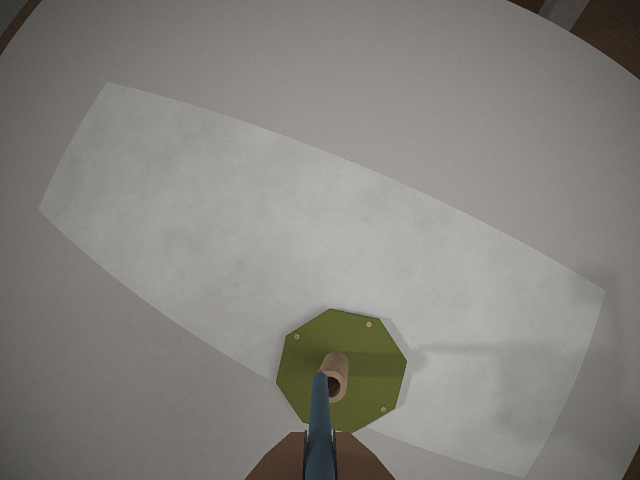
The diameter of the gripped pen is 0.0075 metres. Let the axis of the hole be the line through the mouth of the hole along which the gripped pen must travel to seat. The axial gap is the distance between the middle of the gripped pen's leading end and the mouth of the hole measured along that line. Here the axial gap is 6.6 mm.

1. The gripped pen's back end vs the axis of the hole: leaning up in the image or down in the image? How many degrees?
down, 4°
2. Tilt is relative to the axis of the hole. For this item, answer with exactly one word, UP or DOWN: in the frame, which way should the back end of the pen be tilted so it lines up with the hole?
UP
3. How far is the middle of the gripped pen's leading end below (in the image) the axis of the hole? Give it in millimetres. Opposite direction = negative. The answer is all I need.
-12
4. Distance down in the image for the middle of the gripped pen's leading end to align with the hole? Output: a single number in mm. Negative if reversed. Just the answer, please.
+12
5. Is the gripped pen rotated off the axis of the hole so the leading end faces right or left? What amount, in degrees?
left, 6°
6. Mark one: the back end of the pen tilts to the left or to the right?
right
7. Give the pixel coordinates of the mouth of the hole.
[329, 387]
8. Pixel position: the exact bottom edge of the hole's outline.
[329, 397]
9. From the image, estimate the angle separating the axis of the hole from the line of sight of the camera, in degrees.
16°
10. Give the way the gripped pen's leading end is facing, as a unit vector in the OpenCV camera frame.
[0.00, 0.12, 0.99]
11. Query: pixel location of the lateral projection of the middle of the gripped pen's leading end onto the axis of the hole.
[328, 390]
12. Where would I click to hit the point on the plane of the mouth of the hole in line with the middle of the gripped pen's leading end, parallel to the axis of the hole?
[321, 367]
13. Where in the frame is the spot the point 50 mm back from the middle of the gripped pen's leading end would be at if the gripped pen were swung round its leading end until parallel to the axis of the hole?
[307, 396]
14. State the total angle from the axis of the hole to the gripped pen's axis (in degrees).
7°
